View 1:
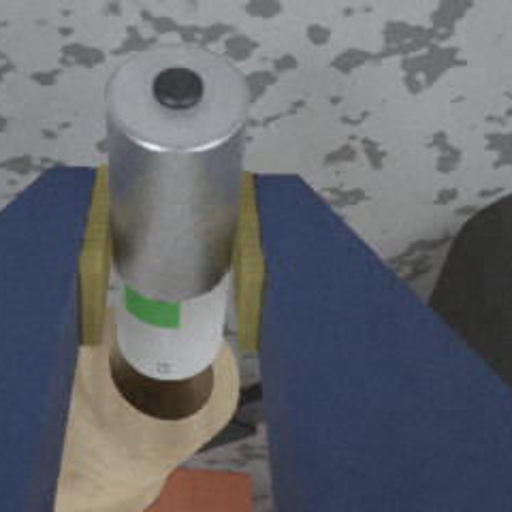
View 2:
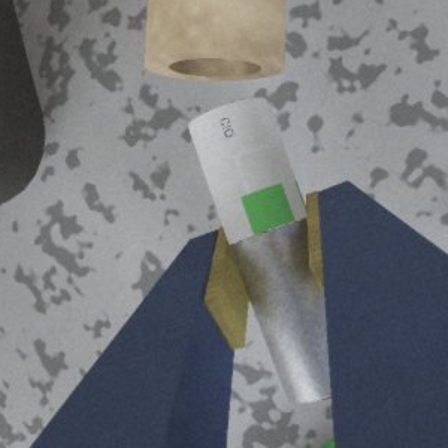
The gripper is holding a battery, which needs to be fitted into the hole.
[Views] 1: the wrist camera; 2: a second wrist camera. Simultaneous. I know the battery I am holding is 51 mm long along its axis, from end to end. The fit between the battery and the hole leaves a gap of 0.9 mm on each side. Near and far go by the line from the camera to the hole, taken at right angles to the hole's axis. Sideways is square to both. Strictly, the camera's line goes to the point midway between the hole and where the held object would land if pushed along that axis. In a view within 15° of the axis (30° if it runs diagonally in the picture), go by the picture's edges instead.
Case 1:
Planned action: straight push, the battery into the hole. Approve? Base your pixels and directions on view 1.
Not yet. Tilt the battery's rear end 16.5° right and 11.8° away from the camera, pivoting on its tip. Shift the battery 2.4 mm right. Then guide it straight in.
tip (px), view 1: (169, 335)
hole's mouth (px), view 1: (162, 369)
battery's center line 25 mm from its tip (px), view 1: (172, 235)
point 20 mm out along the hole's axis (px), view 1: (217, 307)
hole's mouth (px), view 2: (215, 68)
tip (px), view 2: (227, 112)
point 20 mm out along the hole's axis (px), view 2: (213, 185)
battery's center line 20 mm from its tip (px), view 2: (266, 222)
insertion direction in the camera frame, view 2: [-0.01, -0.99, 0.16]
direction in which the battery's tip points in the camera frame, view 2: [-0.35, -0.91, 0.21]
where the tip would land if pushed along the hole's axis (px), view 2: (227, 69)
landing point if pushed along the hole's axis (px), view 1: (151, 356)

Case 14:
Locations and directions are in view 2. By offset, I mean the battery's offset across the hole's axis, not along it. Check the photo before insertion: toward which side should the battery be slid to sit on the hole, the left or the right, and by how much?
The left, 2.2 mm

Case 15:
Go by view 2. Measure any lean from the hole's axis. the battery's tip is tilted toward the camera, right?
no

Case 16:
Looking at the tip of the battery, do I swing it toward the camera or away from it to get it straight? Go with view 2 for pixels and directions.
Toward
